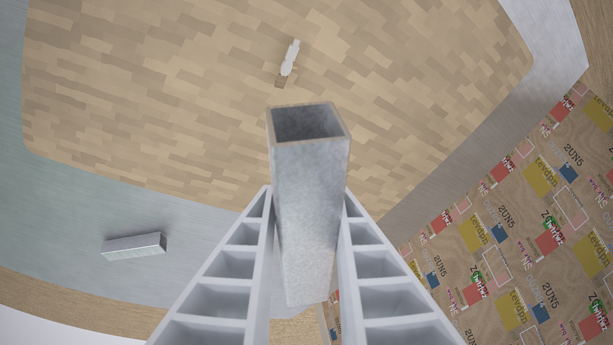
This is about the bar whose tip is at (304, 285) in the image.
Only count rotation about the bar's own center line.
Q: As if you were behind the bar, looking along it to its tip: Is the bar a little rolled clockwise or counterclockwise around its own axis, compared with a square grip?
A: Counterclockwise
